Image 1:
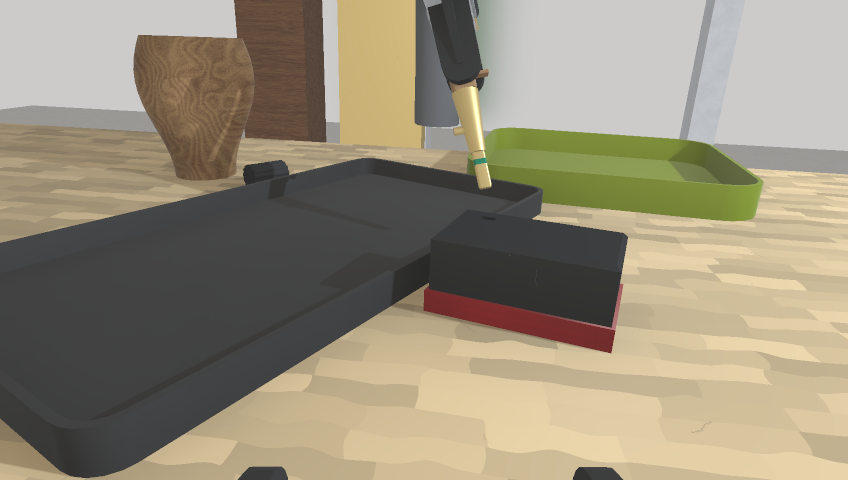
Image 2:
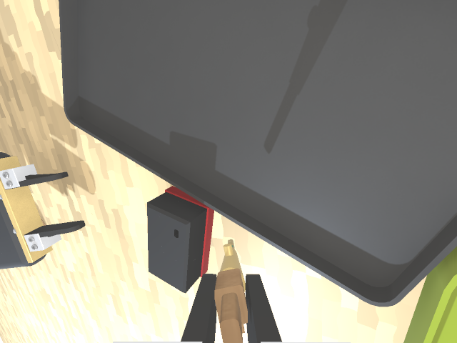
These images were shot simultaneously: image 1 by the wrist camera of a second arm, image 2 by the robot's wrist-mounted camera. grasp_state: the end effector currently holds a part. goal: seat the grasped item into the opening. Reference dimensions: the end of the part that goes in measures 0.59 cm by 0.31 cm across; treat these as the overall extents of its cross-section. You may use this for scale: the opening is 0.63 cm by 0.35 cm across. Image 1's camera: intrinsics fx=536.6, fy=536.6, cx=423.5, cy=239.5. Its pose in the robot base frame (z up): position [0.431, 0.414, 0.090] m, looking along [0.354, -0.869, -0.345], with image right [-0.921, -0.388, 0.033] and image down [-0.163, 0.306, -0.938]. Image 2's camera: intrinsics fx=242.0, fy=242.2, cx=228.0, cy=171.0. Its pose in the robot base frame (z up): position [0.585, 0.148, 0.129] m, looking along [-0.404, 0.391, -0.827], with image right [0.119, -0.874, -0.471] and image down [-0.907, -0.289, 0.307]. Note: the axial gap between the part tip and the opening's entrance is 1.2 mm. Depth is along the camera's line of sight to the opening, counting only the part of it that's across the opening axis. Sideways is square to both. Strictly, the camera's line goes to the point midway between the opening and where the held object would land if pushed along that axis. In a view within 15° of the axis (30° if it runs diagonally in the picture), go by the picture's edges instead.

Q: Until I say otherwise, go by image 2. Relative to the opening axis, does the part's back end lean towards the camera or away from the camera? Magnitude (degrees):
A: 33 deg towards

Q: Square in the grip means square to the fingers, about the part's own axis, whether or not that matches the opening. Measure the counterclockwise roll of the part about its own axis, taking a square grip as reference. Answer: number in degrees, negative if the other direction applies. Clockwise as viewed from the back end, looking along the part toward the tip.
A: 11

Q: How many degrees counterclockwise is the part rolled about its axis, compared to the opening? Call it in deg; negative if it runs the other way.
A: 24

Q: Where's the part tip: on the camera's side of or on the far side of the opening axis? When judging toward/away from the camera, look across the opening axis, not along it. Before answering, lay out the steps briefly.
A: Image 2: tip at x=231, y=244, opening at x=176, y=233
Image 1: tip at x=485, y=188, opening at x=487, y=218
Let g be the gap along the axis, d the offset away from image 2's camera, and s the offset downward in image 2
s ≈ 26.8 mm
In image 2 it looks -19.6 mm out along the axis: 0.79 g + 0.61 d - 0.06 s = -19.6
In image 1 it looks 13.4 mm out along the axis: 0.95 g - 0.22 d + 0.21 s = 13.4
Solving: g = 1.0 mm, d = -30.8 mm
Answer: camera's side
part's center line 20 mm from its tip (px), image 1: x=476, y=146
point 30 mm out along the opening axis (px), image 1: x=493, y=138
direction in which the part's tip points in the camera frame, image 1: [0.18, 0.97, -0.19]
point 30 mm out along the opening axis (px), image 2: x=140, y=262
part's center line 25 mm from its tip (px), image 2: x=231, y=261
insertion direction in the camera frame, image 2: [0.47, -0.31, 0.83]
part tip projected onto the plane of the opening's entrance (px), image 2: x=232, y=243
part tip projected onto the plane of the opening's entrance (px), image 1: x=485, y=190

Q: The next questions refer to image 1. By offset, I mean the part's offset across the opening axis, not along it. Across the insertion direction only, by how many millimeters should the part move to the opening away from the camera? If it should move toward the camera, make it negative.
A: -40.8 mm
